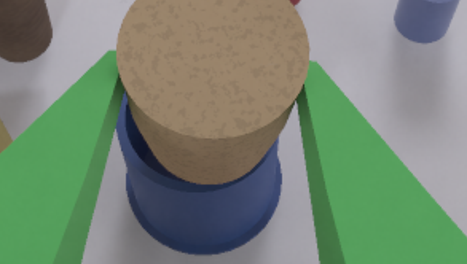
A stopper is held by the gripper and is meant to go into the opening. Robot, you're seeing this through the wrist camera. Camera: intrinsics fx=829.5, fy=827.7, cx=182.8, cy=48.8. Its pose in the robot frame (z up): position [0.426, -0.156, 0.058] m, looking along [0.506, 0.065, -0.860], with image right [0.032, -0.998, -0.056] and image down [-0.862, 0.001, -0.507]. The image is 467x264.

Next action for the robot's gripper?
Swing the stopper's top 3° left and 4° away from the camera, pivoting on its lower end. Shift the stopper 2.3 mm left and 4.5 mm away from the camera. Then push it straight in.
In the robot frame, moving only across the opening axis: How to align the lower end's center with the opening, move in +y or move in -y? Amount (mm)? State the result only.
2.7 mm +y
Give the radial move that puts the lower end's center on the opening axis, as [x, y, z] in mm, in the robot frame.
[4.3, 2.7, 0.0]
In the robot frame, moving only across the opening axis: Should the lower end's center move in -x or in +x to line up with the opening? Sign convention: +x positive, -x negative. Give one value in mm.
4.3
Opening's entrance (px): (197, 114)
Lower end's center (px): (208, 124)
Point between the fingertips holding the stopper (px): (211, 70)
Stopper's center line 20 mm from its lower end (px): (210, 86)
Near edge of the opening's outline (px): (202, 182)
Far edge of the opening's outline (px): (192, 51)
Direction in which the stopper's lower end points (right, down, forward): [0.01, 0.45, 0.89]
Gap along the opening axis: 3.8 mm
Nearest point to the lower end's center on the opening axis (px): (196, 106)
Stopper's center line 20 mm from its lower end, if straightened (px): (205, 81)
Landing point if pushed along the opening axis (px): (209, 131)
